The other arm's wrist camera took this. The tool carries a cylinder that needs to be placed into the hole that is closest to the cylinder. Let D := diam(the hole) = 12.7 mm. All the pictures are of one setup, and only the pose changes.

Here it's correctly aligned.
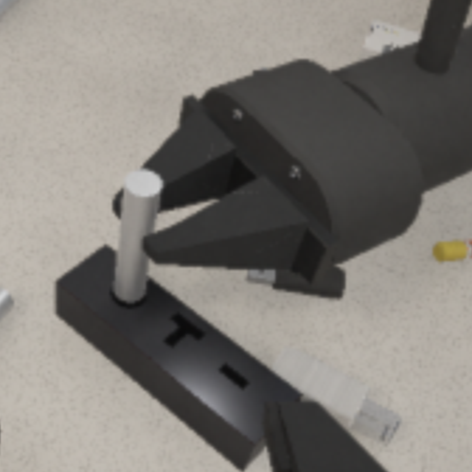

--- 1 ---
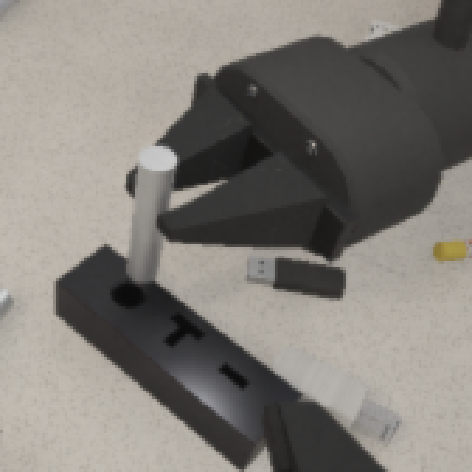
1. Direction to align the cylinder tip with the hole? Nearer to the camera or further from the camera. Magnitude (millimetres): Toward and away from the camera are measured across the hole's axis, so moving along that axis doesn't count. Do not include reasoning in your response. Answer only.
nearer, 3 mm
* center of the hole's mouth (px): (128, 293)

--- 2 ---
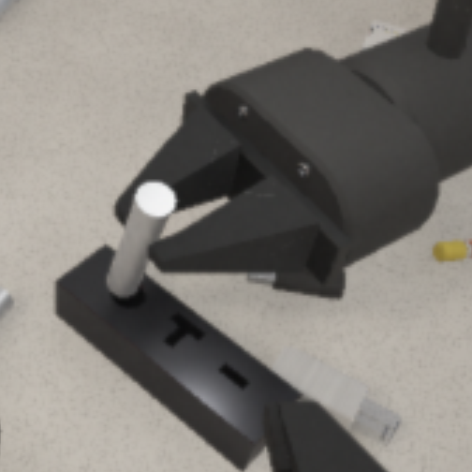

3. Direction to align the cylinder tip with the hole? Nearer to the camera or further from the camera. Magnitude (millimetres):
further, 2 mm
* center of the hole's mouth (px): (128, 293)

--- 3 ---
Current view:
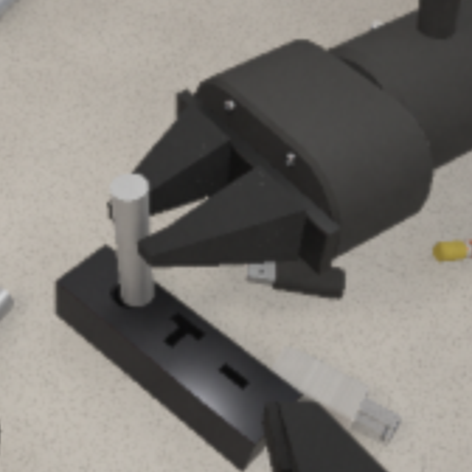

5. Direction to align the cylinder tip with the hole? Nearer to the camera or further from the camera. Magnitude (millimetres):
further, 4 mm
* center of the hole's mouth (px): (128, 293)

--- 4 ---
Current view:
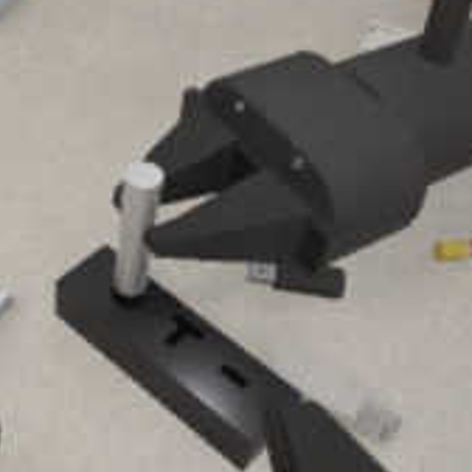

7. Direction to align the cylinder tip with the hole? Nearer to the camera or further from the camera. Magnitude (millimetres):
0 mm
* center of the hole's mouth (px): (128, 293)

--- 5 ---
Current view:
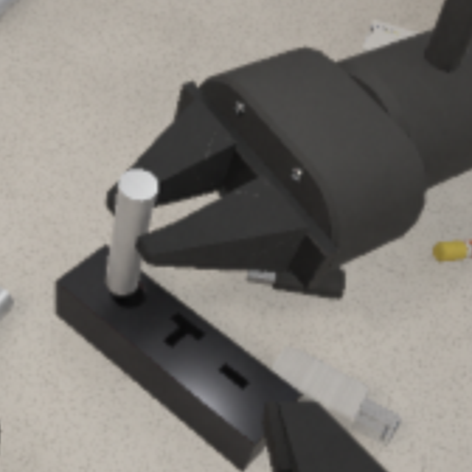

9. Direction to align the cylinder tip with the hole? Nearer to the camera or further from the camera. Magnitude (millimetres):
further, 2 mm
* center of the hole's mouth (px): (128, 293)

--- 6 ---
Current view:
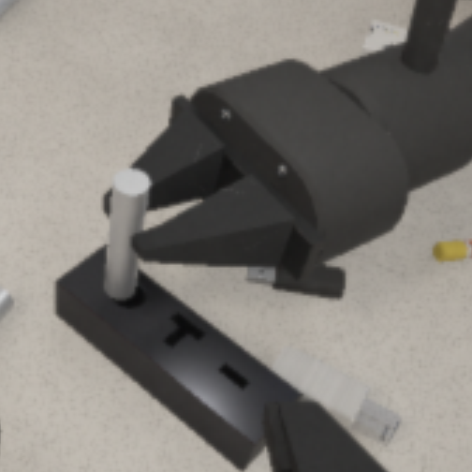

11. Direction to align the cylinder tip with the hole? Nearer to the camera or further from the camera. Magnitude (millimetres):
nearer, 3 mm
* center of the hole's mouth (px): (128, 293)

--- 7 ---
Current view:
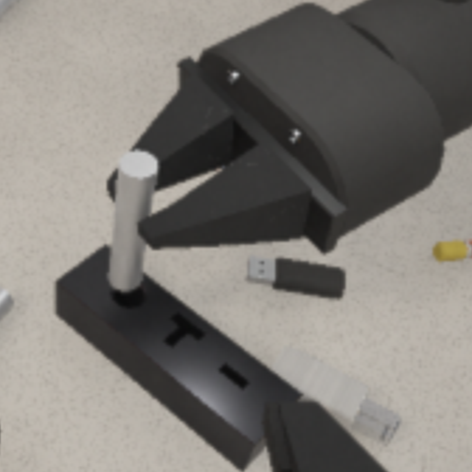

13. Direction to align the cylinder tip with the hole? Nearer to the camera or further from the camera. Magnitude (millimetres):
further, 4 mm
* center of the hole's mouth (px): (128, 293)
